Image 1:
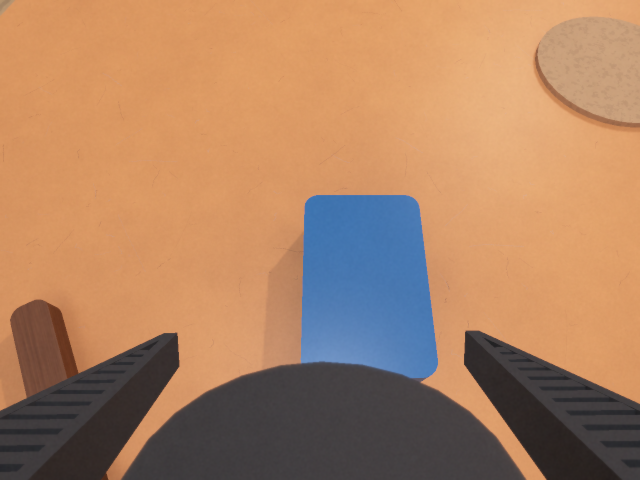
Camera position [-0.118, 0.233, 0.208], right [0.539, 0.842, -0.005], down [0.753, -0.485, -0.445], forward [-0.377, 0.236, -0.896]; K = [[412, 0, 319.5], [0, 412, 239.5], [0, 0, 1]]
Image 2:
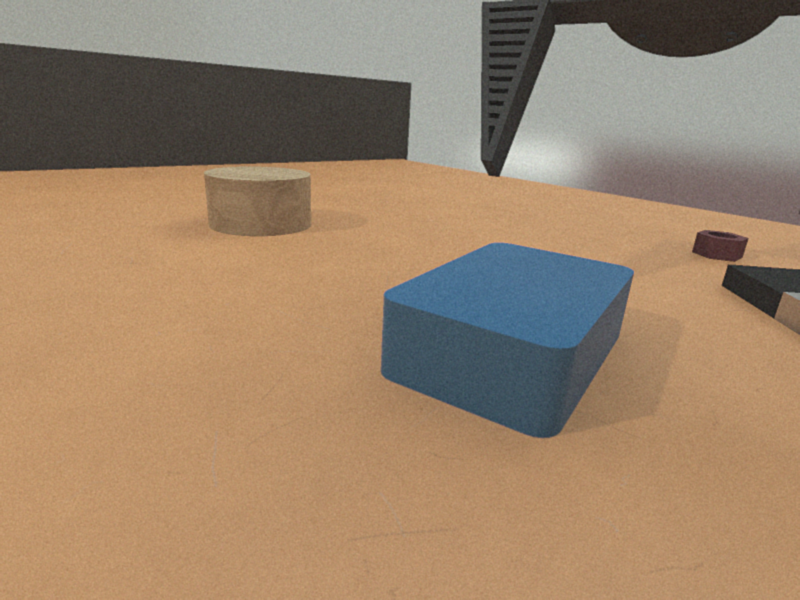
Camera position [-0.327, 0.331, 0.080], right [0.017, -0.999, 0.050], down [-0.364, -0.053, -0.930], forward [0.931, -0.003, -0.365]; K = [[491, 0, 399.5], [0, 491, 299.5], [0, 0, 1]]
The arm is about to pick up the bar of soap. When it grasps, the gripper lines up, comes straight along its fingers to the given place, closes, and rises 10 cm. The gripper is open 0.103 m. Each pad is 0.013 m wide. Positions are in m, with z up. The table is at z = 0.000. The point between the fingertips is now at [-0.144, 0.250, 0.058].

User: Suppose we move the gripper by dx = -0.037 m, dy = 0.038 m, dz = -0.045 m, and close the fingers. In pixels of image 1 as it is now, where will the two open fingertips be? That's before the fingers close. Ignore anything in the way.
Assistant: [245, 265] and [445, 263]

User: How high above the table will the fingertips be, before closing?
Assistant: 0.013 m

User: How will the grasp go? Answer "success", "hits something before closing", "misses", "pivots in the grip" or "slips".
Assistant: success
